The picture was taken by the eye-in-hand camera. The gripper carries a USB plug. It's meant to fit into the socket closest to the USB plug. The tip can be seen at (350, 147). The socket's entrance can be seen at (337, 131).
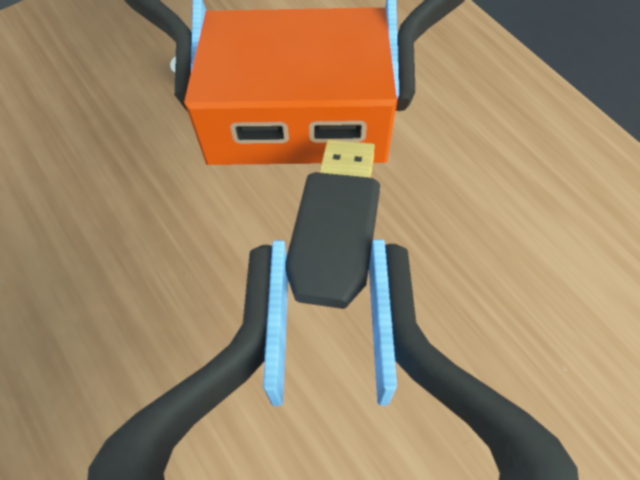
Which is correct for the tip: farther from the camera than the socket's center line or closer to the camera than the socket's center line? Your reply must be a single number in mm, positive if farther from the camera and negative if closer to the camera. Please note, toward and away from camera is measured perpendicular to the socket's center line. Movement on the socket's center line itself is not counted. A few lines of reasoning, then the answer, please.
Tip at (350, 147), socket at (337, 131)
Gap along the axis ≈ 7.1 mm
Pushed straight in, it lands at (349, 127)
Its miss has a component of 3.6 px closer to the camera
Scale that way ≈ 2.76 px/mm
Offset = 3.6 / 2.76 = 1.3 mm
Answer: -1.3
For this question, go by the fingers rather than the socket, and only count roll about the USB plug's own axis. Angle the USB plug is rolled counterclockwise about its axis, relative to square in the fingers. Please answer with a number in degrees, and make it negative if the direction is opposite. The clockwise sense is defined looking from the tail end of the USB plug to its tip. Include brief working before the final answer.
Across its tip, its midline runs from (327, 145) to (374, 149)
Square in the fingers, that would run from (327, 144) to (374, 150)
So it's rolled about 2° counterclockwise
Answer: +2
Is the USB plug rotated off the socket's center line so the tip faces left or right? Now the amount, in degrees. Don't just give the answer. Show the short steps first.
Tip at (350, 147)
30 mm back along its center line: (331, 246)
If it were straight, that would be at (355, 248)
The difference has a component of 24.2 px left
At about 4.53 px/mm, that's 24.2 / 4.53 = 5.3 mm
Its tail end leans asin(5.3 / 30) = 10° that way, so its tip points right
Answer: Right, 10°
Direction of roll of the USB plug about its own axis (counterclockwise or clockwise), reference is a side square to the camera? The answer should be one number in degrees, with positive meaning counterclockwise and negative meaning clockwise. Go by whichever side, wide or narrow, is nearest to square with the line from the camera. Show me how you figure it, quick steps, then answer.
Across its tip, its midline runs from (327, 145) to (374, 149)
Square to the camera, that would run from (327, 143) to (373, 152)
So it's rolled about 8° counterclockwise
Answer: +8
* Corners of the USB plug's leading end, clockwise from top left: (327, 139), (374, 143), (373, 155), (328, 151)
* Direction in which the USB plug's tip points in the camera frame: [0.18, -0.83, 0.52]
